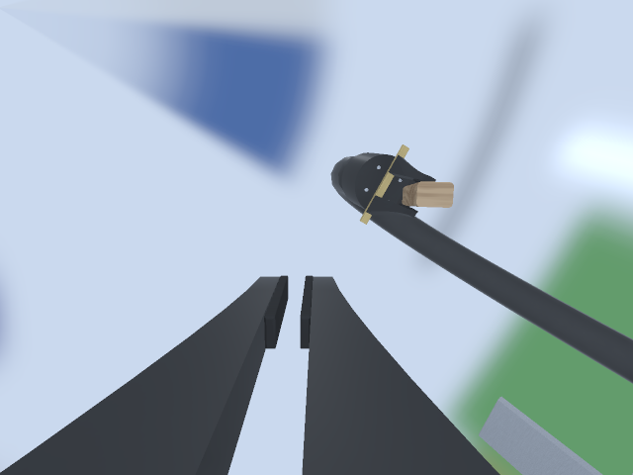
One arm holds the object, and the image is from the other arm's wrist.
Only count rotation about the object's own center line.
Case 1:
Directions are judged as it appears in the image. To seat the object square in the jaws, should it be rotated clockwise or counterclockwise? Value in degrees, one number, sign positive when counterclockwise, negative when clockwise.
-27
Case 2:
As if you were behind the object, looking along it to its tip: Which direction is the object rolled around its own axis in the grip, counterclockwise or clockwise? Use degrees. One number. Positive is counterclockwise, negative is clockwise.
-27
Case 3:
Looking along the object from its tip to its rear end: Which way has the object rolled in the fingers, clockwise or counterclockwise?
counterclockwise
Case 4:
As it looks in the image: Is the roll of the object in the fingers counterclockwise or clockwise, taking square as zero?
counterclockwise
